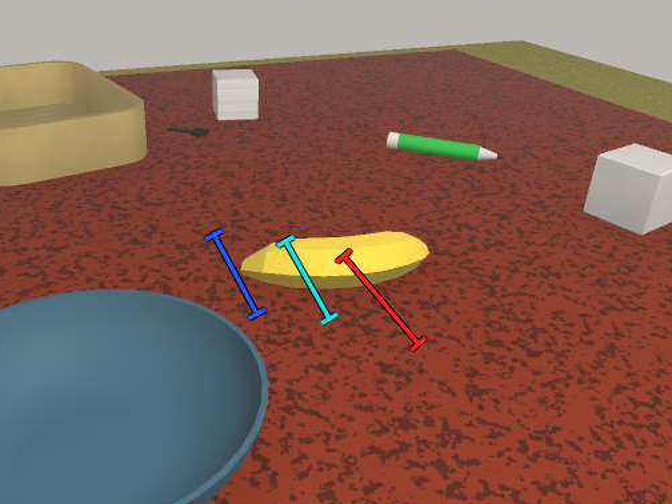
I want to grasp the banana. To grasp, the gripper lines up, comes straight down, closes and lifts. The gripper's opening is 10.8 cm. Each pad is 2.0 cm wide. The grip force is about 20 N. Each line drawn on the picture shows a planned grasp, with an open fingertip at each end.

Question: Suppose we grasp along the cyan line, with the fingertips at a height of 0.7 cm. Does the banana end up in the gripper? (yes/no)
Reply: yes
